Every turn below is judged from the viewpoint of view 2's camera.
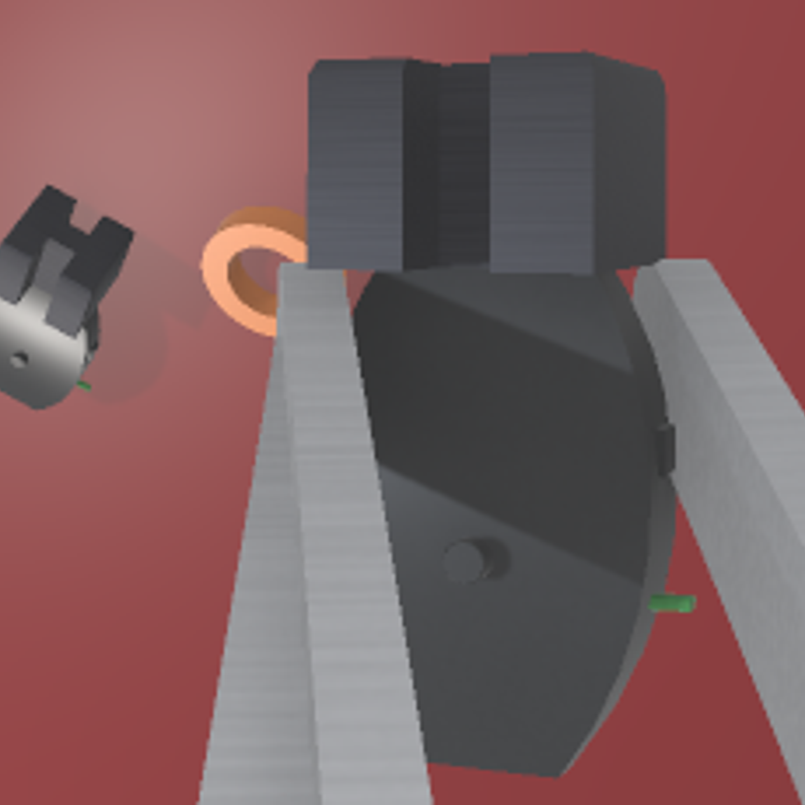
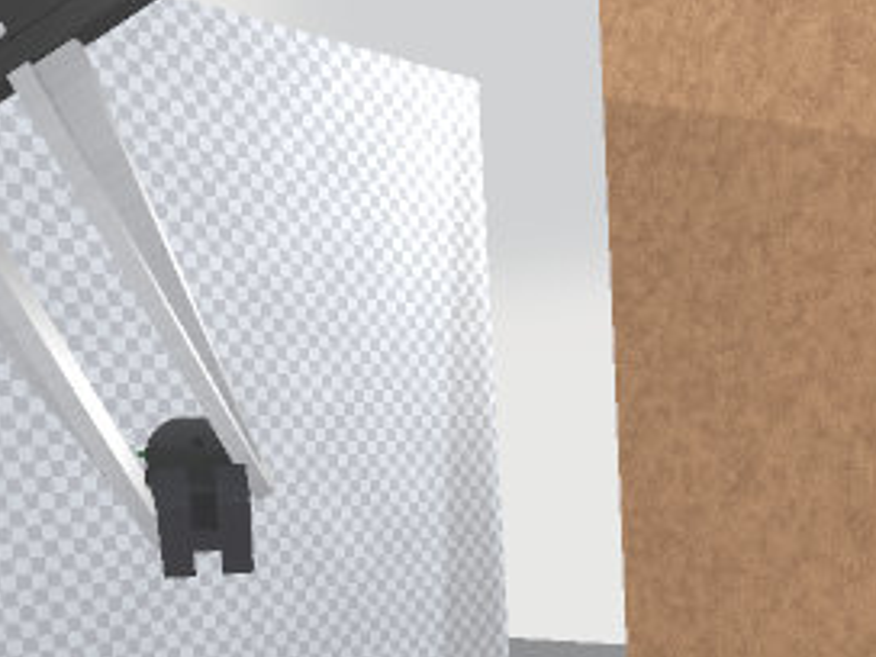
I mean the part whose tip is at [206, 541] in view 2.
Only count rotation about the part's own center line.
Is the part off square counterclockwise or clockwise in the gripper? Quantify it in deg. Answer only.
28° clockwise

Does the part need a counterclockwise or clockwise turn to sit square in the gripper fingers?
counterclockwise
